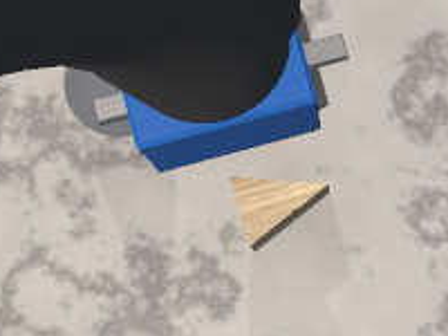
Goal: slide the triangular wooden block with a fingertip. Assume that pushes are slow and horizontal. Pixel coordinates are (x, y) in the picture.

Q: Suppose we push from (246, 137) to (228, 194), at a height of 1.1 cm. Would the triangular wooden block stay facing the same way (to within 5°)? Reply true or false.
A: false
